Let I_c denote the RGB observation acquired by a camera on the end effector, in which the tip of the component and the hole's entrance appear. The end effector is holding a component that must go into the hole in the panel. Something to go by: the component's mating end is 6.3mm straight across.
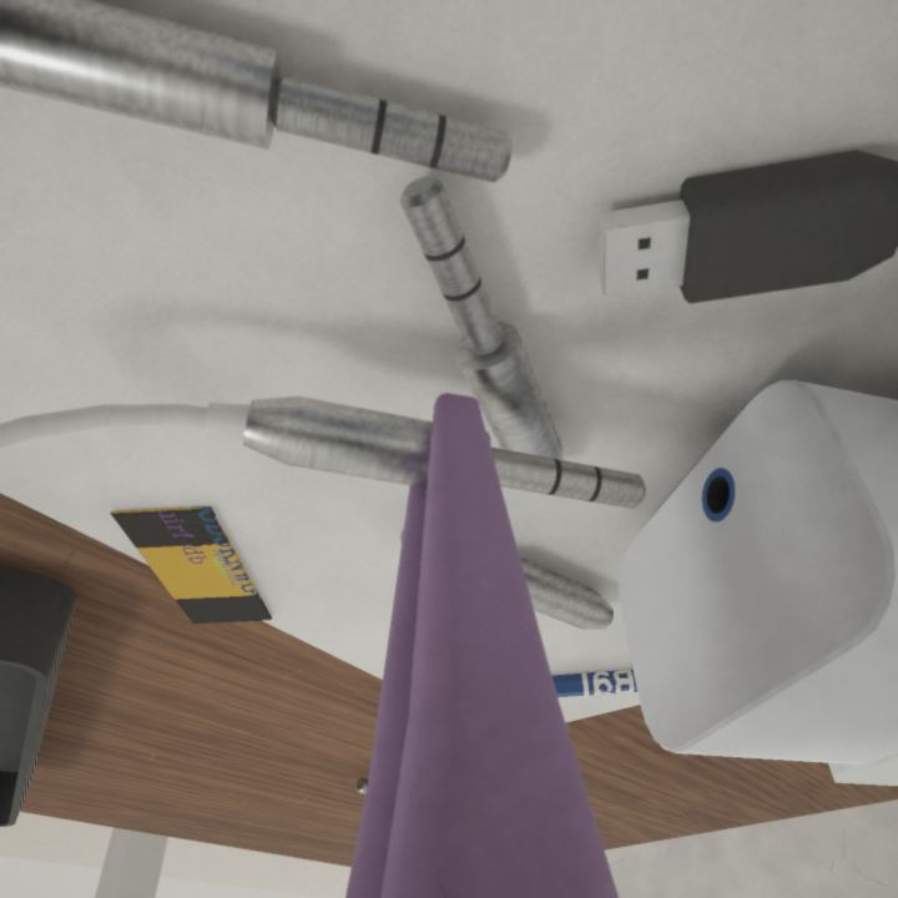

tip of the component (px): [639, 492]
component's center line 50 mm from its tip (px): [363, 443]
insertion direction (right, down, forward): [0.97, 0.15, 0.21]
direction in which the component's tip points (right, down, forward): [0.96, 0.17, 0.23]
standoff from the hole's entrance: 17.0 mm
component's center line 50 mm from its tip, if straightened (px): [361, 450]
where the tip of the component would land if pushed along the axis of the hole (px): [723, 504]
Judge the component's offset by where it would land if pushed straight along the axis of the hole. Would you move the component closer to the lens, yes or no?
No
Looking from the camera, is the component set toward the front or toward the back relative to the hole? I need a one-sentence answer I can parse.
It is set toward the front.
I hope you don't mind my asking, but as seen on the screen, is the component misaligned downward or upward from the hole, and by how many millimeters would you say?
Downward, 1.7 mm
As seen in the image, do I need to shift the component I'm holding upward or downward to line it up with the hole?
upward
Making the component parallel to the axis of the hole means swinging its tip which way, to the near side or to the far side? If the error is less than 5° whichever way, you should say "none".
none
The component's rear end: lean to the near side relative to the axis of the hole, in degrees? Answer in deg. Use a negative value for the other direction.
1
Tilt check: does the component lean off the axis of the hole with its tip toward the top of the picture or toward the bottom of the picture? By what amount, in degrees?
down, 2°
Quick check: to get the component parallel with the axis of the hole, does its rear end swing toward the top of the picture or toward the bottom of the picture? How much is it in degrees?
down, 2°
